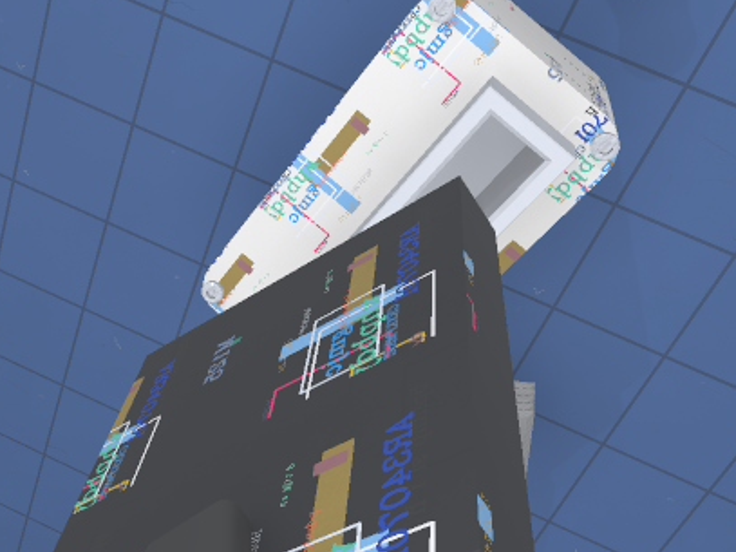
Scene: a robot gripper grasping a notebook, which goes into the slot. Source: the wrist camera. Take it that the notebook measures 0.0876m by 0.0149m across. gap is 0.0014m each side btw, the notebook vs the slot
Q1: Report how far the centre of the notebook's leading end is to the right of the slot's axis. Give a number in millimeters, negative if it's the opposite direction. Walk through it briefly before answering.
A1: Leading end at (307, 297), slot at (398, 265)
Gap along the axis ≈ 44.1 mm
Pushed straight in, it lands at (343, 233)
Its miss has a component of 63.5 px to the left
Scale that way ≈ 3.68 px/mm
Offset = 63.5 / 3.68 = 17.3 mm
Answer: -17.3
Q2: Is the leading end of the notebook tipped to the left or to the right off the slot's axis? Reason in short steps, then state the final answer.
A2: Leading end at (307, 297)
50 mm back along its center line: (276, 427)
If it were straight, that would be at (247, 404)
The difference has a component of 35.9 px to the right
At about 5.35 px/mm, that's 35.9 / 5.35 = 6.7 mm
Its back end leans asin(6.7 / 50) = 8° that way, so its leading end points to the left
Answer: left
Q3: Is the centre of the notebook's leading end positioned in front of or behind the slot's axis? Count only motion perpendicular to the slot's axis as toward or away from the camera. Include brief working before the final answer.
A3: Leading end at (307, 297), slot at (398, 265)
Gap along the axis ≈ 44.1 mm
Pushed straight in, it lands at (343, 233)
Its miss has a component of 7.0 px toward the viewer
Scale that way ≈ 3.44 px/mm
Offset = 7.0 / 3.44 = 2.0 mm
Answer: in front
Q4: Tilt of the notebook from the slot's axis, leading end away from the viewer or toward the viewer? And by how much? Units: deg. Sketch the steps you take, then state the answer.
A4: Leading end at (307, 297)
50 mm back along its center line: (276, 427)
If it were straight, that would be at (247, 404)
The difference has a component of 9.9 px away from the viewer
At about 4.4 px/mm, that's 9.9 / 4.4 = 2.2 mm
Its back end leans asin(2.2 / 50) = 3° that way, so its leading end points toward the viewer
Answer: 3° toward
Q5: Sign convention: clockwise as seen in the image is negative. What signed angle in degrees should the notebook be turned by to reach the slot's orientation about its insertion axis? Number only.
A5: 18
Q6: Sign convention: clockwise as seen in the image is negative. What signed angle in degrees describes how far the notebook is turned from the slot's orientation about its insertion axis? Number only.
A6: -18
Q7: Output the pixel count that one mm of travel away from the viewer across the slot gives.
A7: 3.4
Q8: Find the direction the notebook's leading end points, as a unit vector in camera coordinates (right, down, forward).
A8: [0.18, -0.54, 0.82]
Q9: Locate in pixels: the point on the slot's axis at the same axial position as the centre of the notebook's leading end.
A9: (371, 336)
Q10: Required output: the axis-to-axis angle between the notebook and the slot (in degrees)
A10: 8
